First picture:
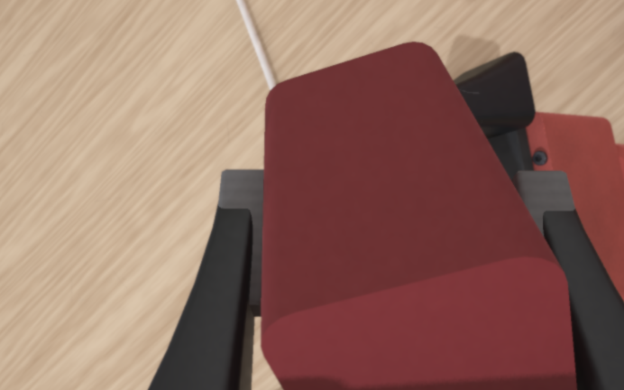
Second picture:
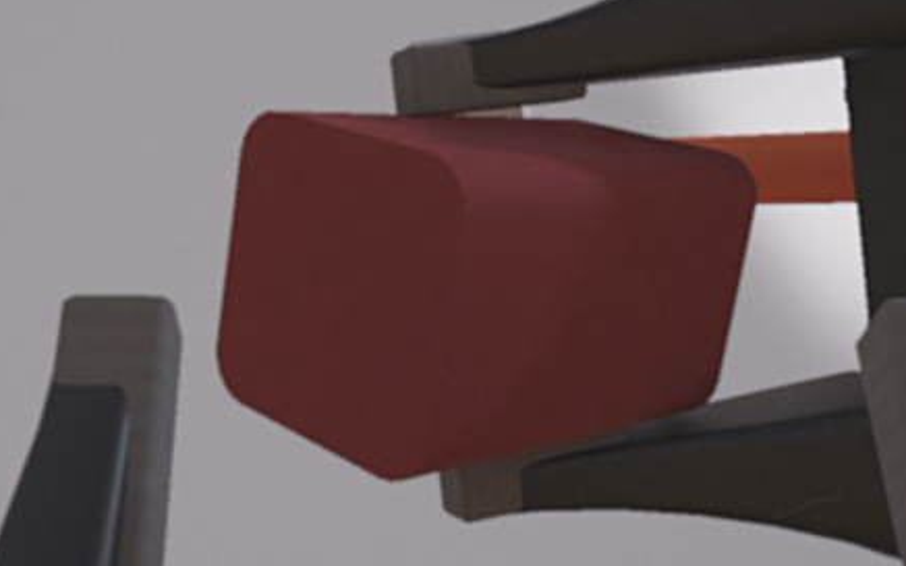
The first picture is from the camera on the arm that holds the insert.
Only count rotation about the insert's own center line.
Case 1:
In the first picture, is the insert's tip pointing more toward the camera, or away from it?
away
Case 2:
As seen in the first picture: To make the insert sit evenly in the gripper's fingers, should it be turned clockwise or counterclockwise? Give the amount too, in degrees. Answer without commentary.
17 degrees clockwise
